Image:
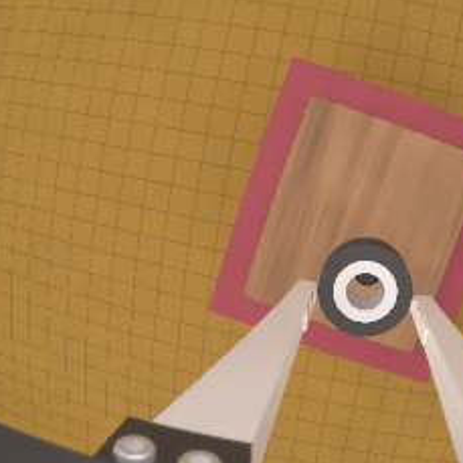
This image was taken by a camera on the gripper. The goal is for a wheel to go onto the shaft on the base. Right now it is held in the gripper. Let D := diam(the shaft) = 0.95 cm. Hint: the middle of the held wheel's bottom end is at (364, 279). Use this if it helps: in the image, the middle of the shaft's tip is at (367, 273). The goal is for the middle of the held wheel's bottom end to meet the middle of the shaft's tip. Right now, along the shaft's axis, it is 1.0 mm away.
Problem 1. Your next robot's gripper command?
Move the wheel 1.1 mm to the right and 1.8 mm toward the top of the picture. Then guide it straight on.
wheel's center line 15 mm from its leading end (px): (365, 290)
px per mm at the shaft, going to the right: 2.8
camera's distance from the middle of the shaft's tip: 17.6 cm
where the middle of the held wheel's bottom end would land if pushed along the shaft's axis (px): (364, 278)
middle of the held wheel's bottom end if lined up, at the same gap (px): (368, 274)
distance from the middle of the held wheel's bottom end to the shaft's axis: 2.1 mm
